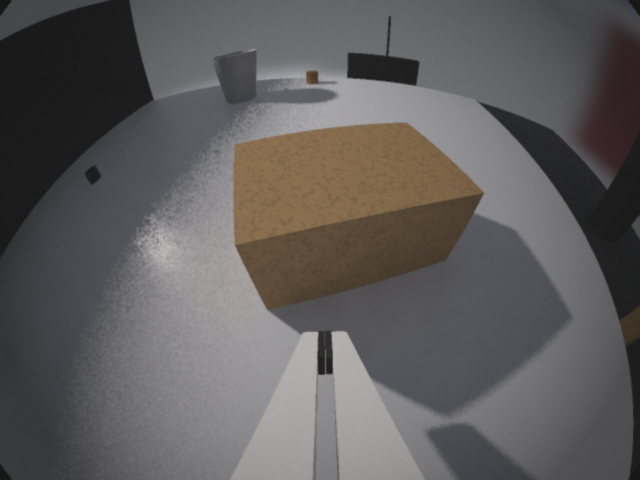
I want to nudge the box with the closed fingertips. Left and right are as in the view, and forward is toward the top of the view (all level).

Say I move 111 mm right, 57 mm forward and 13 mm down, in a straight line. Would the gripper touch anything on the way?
No.
